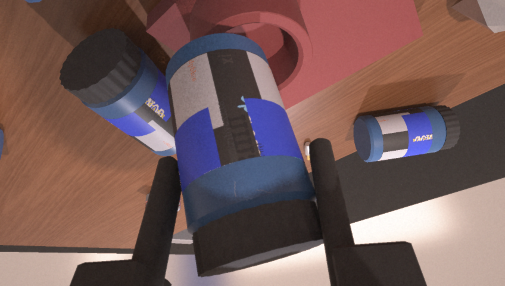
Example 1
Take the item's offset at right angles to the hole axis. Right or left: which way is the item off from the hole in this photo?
It's off to the left.
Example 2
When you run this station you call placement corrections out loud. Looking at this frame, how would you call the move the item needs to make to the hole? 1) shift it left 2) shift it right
2
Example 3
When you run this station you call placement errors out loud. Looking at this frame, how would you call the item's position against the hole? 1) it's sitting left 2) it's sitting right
1
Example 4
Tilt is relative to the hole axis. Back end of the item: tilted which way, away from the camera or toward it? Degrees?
Away from the camera, 3°
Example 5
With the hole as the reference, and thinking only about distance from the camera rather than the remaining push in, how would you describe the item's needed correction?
Further from the camera
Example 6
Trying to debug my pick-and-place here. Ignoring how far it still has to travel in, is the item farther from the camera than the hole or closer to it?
Closer
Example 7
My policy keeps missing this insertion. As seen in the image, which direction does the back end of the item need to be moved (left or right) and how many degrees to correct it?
Left, 6 degrees
